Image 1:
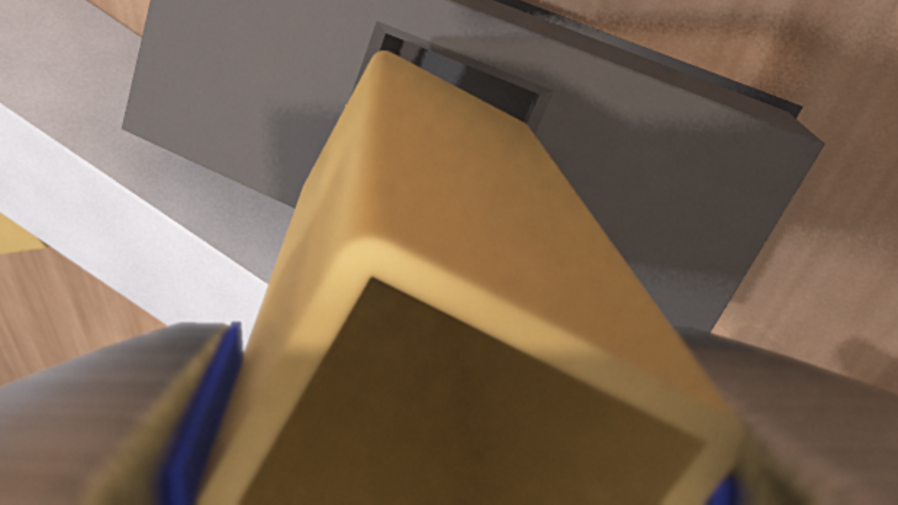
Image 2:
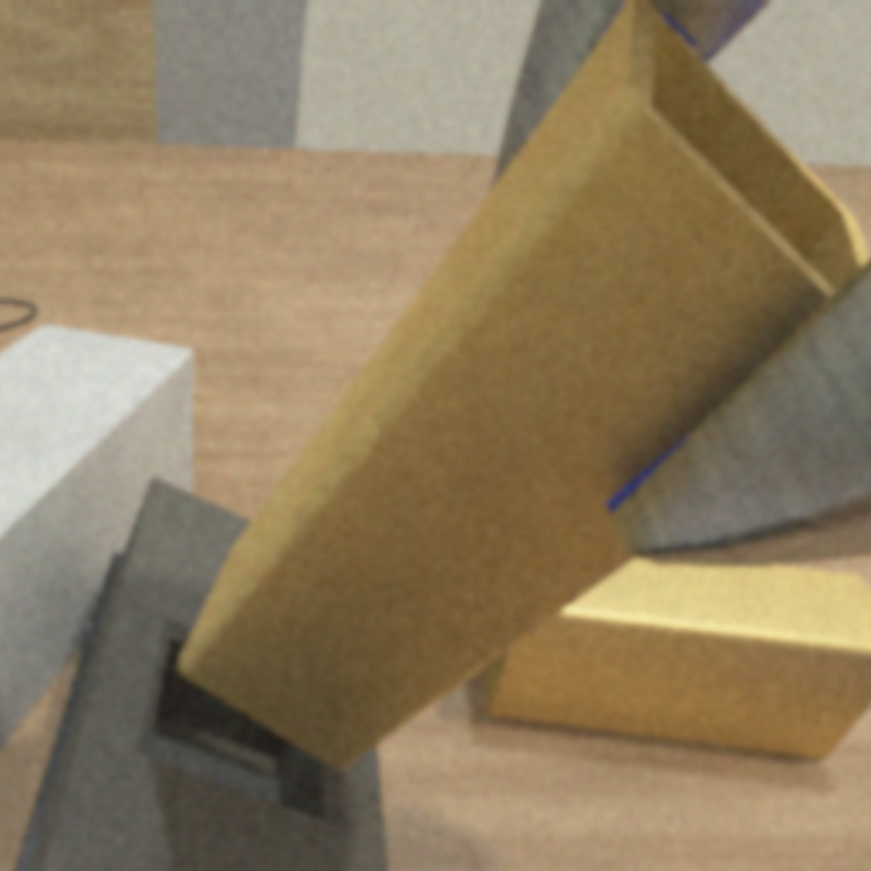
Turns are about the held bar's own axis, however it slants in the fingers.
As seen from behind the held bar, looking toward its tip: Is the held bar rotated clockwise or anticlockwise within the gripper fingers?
clockwise

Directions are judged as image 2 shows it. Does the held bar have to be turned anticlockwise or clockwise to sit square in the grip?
anticlockwise

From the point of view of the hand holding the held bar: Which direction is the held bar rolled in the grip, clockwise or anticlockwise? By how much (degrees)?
clockwise, 29 degrees
